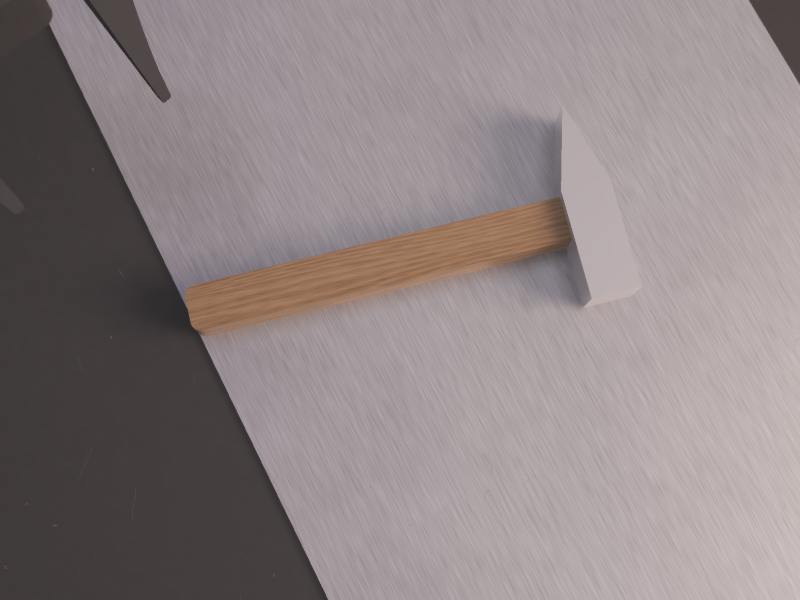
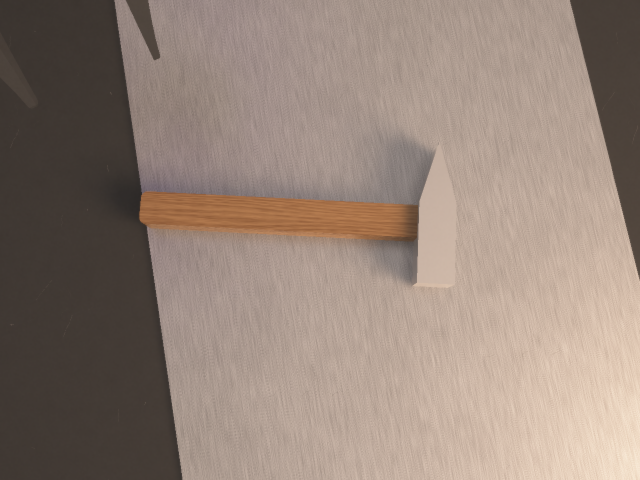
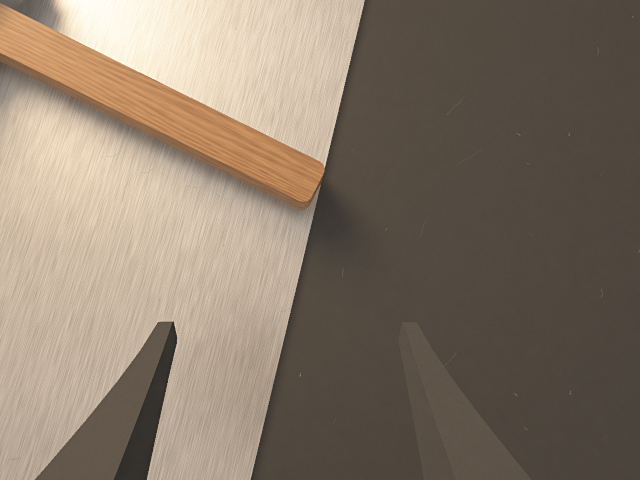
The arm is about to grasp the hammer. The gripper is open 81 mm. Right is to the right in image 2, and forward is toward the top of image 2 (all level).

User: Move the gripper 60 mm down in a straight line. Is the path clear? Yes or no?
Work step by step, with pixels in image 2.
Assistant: Path of the gripper's tip: [95, 80] to [121, 111]
Height above the table: 86 mm to 26 mm
Nothing is in the way.
Answer: Yes
